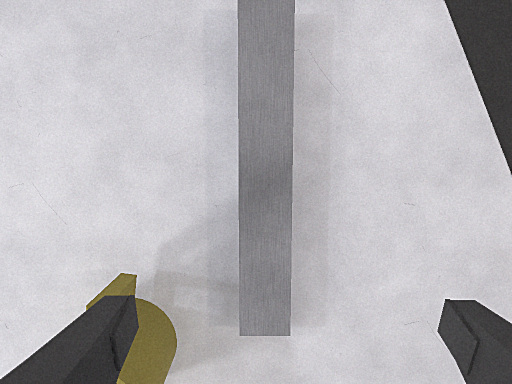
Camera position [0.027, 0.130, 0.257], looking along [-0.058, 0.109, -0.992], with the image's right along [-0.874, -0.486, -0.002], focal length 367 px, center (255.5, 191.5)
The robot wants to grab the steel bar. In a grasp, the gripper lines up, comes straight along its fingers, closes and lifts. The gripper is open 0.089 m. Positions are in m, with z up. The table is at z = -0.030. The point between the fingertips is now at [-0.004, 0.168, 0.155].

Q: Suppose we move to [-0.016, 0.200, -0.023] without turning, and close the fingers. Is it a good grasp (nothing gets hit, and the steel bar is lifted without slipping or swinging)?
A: No.

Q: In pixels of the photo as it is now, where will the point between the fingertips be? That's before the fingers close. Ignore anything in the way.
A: [262, 251]
